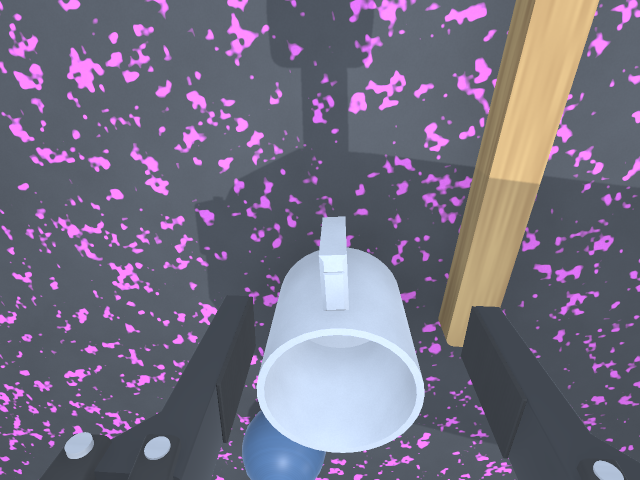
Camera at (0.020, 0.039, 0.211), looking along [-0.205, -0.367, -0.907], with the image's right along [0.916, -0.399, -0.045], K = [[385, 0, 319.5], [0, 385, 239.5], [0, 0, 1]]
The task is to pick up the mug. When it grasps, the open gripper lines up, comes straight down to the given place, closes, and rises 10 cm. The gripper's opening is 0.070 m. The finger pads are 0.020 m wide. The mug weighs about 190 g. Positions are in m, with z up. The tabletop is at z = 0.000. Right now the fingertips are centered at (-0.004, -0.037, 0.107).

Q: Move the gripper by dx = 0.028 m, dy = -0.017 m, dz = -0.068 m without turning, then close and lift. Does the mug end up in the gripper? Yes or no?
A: No

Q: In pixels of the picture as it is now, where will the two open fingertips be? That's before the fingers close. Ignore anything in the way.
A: (348, 248) and (491, 253)

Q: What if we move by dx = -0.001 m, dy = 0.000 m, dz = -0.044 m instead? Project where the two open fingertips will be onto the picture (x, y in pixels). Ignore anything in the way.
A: (271, 261) and (432, 267)

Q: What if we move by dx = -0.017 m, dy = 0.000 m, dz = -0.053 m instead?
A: (245, 263) and (395, 269)

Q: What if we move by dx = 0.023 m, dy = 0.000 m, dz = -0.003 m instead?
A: (318, 295) and (533, 304)

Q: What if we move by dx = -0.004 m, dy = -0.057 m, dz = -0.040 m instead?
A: (318, 363) and (464, 370)
